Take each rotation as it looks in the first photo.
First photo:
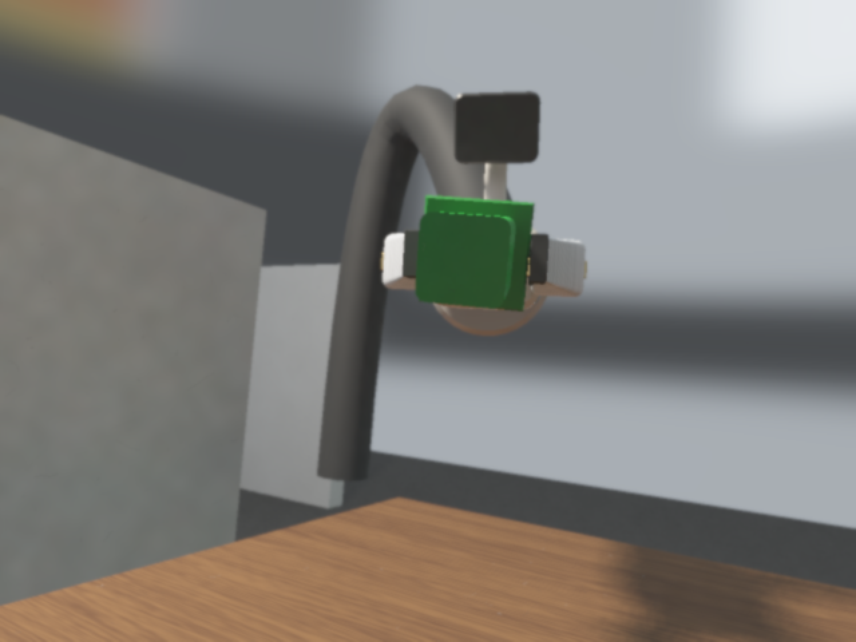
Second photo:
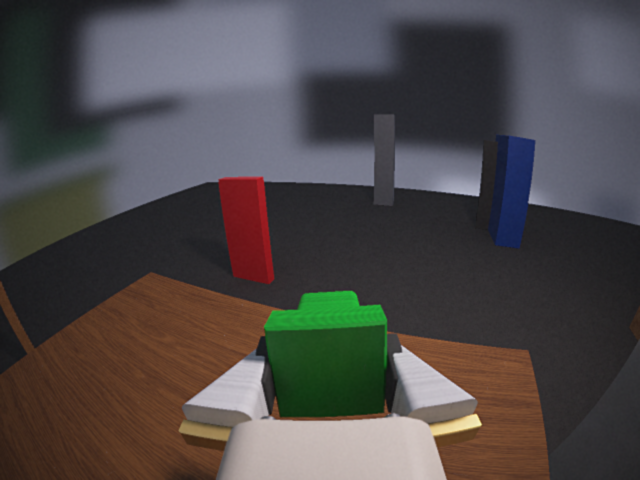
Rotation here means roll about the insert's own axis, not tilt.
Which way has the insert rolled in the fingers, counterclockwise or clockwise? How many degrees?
clockwise, 3 degrees
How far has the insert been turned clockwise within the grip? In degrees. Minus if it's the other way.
+3
